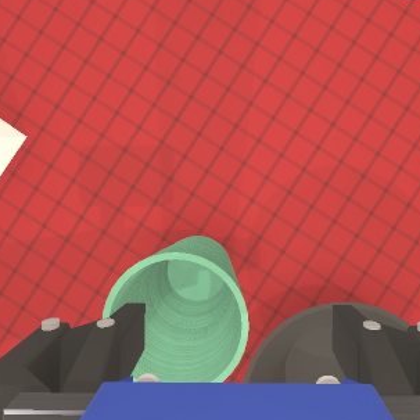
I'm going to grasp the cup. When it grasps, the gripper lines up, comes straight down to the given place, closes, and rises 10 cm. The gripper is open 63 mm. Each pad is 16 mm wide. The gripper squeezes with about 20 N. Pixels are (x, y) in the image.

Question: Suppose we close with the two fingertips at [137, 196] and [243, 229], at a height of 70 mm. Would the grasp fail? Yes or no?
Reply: Yes
